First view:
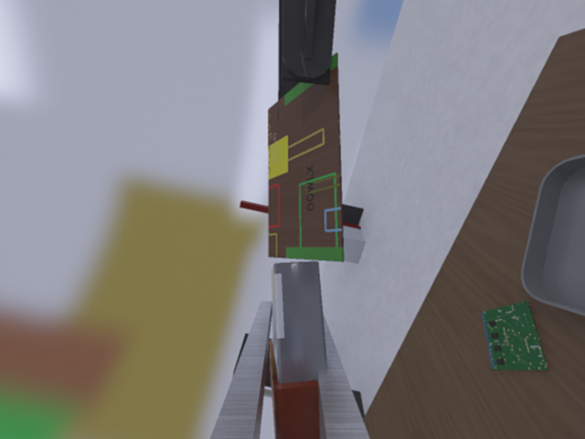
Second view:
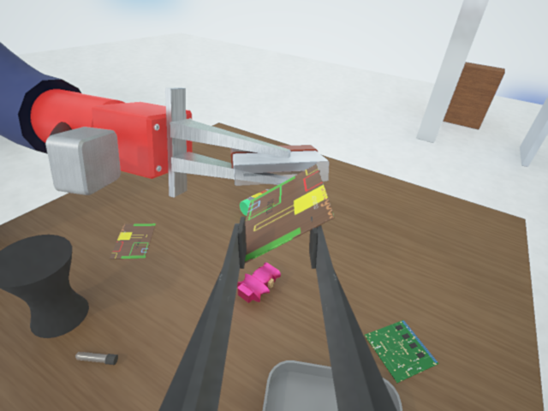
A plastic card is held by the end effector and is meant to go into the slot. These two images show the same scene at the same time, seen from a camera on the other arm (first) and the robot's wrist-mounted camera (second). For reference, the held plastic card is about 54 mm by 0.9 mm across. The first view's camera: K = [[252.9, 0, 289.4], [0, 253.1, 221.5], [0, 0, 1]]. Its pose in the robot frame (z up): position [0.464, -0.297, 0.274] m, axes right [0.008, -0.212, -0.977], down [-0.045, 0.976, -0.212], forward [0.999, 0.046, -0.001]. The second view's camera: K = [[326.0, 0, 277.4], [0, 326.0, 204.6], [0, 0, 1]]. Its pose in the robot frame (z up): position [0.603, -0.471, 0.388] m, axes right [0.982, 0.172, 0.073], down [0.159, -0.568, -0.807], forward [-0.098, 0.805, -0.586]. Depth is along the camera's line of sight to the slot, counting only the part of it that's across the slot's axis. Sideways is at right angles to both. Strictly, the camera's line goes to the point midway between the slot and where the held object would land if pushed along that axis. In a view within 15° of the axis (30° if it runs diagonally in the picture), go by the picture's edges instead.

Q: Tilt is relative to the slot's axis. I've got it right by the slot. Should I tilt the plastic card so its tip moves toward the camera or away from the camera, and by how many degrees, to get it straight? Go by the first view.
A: Tip toward the camera, 9.2°
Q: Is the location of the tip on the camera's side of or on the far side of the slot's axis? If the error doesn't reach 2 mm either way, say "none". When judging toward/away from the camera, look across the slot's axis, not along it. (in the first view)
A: none
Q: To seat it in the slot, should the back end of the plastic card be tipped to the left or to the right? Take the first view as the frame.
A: left
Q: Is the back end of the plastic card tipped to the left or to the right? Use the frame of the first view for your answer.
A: right
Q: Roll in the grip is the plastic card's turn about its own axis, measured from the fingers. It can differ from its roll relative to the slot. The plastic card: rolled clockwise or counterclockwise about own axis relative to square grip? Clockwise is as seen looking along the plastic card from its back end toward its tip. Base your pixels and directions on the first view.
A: Counterclockwise
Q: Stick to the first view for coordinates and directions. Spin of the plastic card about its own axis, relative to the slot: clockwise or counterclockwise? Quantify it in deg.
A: Counterclockwise, 30.5°
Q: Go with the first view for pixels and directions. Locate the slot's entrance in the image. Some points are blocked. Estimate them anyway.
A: [287, 269]
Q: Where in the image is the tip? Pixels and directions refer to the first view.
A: [299, 259]
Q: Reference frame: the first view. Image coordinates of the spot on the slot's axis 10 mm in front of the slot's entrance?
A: [286, 247]
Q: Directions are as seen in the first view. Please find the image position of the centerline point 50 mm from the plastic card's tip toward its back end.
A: [298, 155]
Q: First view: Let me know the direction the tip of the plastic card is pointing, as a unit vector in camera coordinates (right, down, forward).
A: [0.01, 1.00, -0.09]
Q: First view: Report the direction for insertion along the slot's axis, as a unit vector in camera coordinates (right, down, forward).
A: [0.06, 0.97, -0.25]
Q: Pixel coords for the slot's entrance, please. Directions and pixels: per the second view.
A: [282, 173]
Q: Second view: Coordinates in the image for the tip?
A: [282, 183]
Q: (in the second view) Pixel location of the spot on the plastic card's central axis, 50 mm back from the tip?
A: [282, 212]
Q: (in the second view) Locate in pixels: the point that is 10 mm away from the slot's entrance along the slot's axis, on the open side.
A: [284, 177]
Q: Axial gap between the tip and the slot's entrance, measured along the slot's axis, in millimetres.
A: 4 mm
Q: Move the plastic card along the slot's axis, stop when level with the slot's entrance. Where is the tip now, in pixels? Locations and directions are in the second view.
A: [282, 181]
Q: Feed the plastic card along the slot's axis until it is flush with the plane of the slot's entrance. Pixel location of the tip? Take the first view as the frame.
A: [300, 268]
